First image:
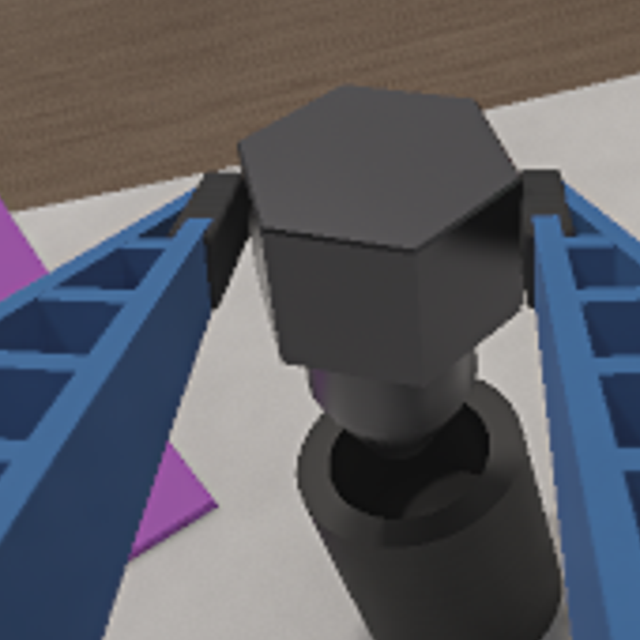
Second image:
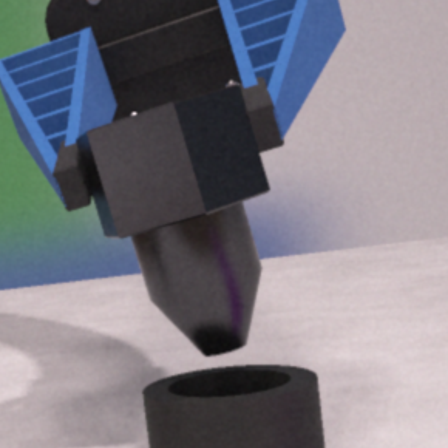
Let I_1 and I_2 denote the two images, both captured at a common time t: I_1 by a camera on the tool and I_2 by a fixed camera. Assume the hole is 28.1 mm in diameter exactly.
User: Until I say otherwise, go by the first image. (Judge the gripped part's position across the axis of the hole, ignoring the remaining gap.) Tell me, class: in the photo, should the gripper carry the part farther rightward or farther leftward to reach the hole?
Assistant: It should carry it farther rightward.

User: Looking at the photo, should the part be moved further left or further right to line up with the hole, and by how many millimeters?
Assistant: Further right, 0.7 mm

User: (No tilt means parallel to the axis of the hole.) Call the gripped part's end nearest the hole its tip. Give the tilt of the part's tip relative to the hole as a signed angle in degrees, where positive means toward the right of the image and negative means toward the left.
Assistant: -10°

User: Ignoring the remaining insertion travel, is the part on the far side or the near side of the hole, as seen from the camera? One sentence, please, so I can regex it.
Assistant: It is on the near side.

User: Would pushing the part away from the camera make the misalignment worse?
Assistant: No

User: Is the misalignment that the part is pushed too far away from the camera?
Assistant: No
